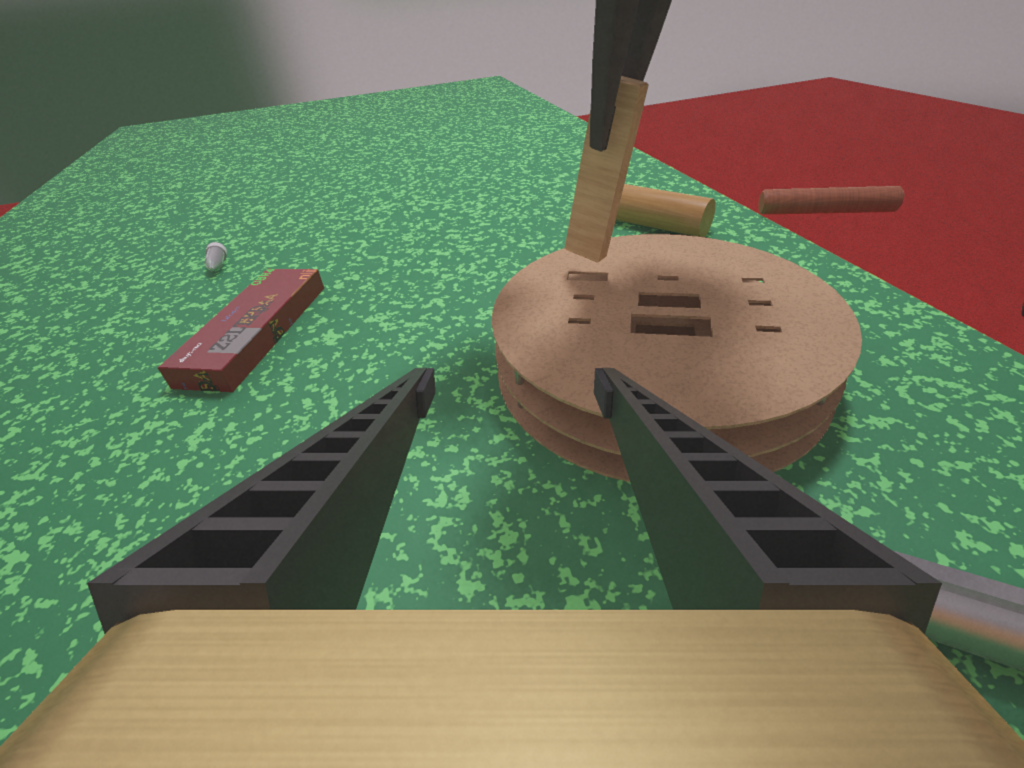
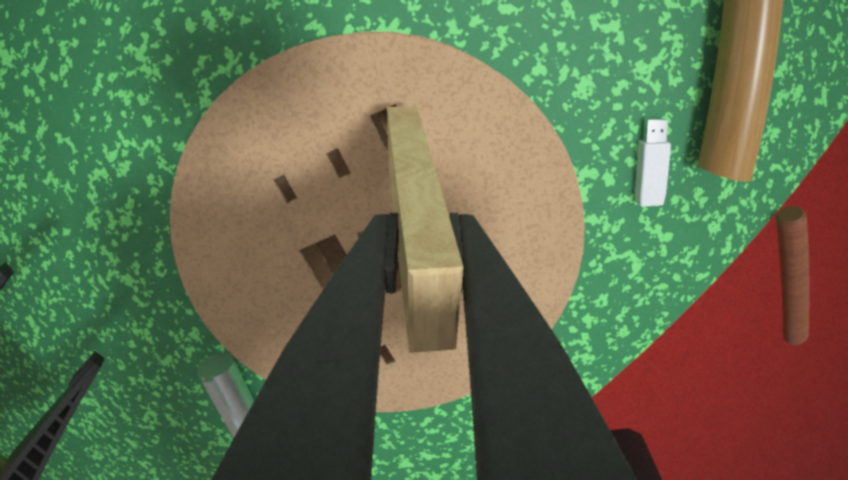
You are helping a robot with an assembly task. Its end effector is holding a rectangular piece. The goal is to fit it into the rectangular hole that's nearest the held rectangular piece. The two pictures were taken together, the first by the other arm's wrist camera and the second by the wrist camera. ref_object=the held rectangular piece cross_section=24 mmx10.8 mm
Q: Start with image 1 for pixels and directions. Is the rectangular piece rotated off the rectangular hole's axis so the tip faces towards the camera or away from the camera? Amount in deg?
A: 0°

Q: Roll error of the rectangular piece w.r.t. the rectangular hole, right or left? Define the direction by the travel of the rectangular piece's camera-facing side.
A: Left

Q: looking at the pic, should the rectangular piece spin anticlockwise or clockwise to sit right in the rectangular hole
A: anticlockwise

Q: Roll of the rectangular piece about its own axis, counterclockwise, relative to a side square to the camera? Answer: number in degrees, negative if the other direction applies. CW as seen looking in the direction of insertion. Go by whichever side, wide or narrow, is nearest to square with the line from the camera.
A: -24

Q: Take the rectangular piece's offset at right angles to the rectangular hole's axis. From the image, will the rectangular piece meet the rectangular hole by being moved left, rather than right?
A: No

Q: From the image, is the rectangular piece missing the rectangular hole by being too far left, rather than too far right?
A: Yes

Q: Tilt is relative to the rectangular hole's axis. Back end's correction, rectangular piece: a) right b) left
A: b

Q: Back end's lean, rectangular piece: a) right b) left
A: a

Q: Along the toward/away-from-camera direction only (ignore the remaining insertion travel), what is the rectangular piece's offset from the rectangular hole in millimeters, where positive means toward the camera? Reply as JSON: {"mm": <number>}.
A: {"mm": -4.3}

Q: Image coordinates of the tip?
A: [585, 253]

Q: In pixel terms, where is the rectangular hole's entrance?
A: [587, 276]

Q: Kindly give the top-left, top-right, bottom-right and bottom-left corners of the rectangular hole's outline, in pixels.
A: [569, 271], [608, 272], [606, 280], [567, 279]

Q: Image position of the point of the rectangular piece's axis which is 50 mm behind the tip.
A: [602, 171]

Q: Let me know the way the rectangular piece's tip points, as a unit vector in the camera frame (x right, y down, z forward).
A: [-0.11, 0.75, 0.65]

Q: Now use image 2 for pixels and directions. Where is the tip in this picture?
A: [402, 135]

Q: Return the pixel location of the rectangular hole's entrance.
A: [395, 137]

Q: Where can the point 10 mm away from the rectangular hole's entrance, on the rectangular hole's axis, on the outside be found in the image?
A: [394, 143]

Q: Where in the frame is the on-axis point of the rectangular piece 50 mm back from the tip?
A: [414, 204]

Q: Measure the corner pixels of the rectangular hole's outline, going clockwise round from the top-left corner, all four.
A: [369, 116], [395, 104], [420, 158], [395, 169]

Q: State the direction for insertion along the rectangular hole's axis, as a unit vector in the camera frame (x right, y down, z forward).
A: [-0.03, -0.43, 0.90]

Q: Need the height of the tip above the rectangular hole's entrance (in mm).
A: 12.8 mm

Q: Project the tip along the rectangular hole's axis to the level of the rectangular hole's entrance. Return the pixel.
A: [402, 128]

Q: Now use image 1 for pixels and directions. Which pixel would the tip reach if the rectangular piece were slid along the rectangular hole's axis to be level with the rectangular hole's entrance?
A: [584, 272]

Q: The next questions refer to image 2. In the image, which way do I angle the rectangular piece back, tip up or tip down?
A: Tip down

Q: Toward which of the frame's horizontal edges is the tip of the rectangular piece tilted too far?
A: Toward the top edge

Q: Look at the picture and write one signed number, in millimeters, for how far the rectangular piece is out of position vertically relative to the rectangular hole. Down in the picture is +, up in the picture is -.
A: -3.6 mm

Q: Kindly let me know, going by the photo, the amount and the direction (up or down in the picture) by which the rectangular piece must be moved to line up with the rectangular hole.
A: Down, 3.6 mm
